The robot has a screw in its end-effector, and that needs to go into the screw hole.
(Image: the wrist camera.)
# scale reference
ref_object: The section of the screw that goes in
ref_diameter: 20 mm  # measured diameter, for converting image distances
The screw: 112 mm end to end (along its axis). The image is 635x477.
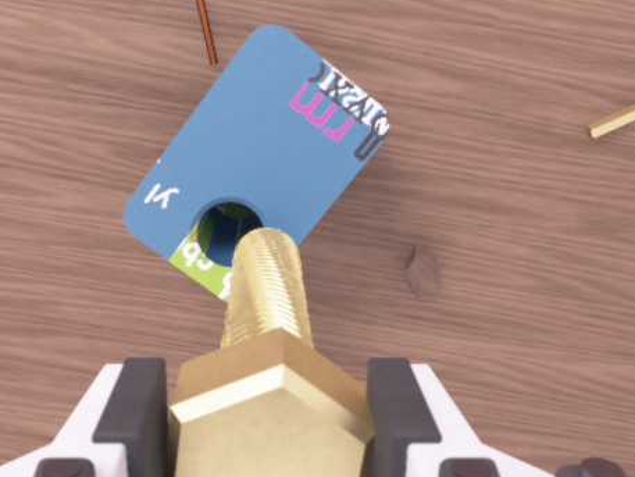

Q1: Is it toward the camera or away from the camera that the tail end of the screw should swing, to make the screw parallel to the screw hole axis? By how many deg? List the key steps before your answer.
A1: If it were straight, the screw would be seen about 17° from end-on
It's seen about 17° from end-on
Its tail end leans 17 - 17 = 0°
So: 0 deg
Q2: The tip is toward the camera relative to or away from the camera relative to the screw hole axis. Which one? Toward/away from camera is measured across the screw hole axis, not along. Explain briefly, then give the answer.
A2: Tip at x=266, y=257, screw hole at x=230, y=236
Gap along the axis ≈ 9.2 mm
Pushed straight in, it lands at x=266, y=249
Its miss has a component of 9.2 px away from the camera
Scale that way ≈ 3.07 px/mm
Offset = 9.2 / 3.07 = 3.0 mm
So: Away
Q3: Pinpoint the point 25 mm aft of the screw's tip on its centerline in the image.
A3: x=266, y=285
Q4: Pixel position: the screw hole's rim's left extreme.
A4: x=195, y=233
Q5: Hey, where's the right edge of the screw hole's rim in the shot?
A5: x=264, y=239
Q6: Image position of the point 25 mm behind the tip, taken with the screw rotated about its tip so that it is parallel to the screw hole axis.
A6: x=266, y=285
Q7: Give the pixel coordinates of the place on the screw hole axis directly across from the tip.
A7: x=228, y=245
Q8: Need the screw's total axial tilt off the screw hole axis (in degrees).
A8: 0
